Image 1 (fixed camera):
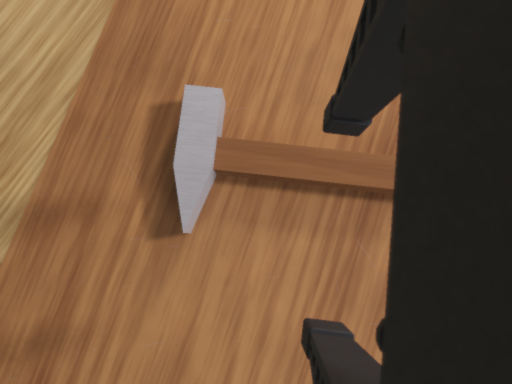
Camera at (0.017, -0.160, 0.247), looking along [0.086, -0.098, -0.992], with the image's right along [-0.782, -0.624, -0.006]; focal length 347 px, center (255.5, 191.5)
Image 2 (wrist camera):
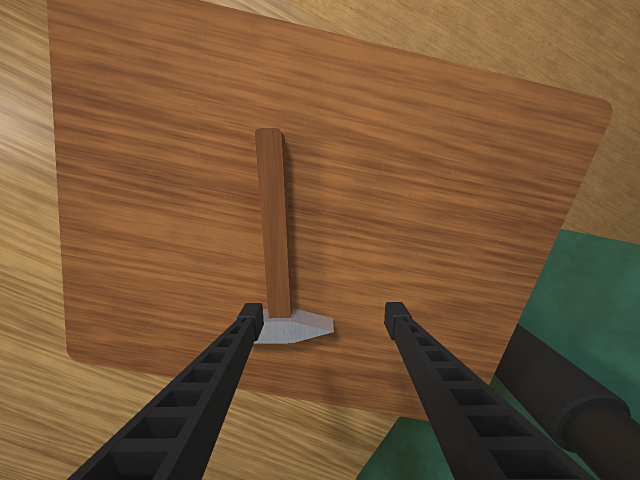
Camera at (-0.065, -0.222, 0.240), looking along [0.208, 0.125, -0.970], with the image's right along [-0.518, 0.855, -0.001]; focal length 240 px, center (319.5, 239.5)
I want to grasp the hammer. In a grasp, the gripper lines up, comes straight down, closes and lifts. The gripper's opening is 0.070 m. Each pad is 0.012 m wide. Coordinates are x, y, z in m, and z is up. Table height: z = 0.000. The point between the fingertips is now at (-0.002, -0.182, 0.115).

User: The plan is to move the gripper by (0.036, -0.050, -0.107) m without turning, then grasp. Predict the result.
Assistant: It swings in the fingers, since they grip too far from its center of mass.
